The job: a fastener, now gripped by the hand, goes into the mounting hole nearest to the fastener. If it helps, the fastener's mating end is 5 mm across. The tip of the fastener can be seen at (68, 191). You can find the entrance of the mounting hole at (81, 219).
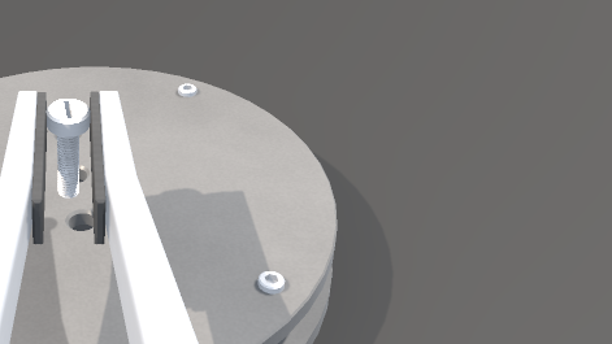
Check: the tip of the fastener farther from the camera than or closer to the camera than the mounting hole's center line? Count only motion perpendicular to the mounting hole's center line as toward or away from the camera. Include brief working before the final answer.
Bottom at (68, 191), mounting hole at (81, 219)
Gap along the axis ≈ 7.6 mm
Pushed straight in, it lands at (70, 217)
Its miss has a component of 3.2 px farther from the camera
Scale that way ≈ 2.74 px/mm
Offset = 3.2 / 2.74 = 1.2 mm
=> Farther

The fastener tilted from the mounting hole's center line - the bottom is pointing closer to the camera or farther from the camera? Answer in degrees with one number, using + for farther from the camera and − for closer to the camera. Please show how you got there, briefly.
If it were straight, the fastener would be seen about 53° from end-on
It's seen about 50° from end-on
Its tail end leans 53 - 50 = 3° closer to the camera, so its bottom points farther from the camera
=> 3

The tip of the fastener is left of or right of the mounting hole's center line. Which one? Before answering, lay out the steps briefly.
Bottom at (68, 191), mounting hole at (81, 219)
Gap along the axis ≈ 7.6 mm
Pushed straight in, it lands at (70, 217)
Its miss has a component of 10.9 px left
Scale that way ≈ 4.25 px/mm
Offset = 10.9 / 4.25 = 2.6 mm
=> Left

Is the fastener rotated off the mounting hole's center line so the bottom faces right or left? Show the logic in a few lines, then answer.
Bottom at (68, 191)
20 mm back along its center line: (68, 121)
If it were straight, that would be at (62, 118)
The difference has a component of 5.9 px right
At about 4.57 px/mm, that's 5.9 / 4.57 = 1.3 mm
Its tail end leans asin(1.3 / 20) = 4° that way, so its bottom points left
=> Left
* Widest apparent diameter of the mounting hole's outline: 28 px
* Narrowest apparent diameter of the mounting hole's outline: 18 px
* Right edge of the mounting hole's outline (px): (95, 218)
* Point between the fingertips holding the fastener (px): (68, 111)
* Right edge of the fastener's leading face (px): (79, 191)
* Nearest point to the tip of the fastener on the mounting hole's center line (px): (79, 193)
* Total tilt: 5 deg
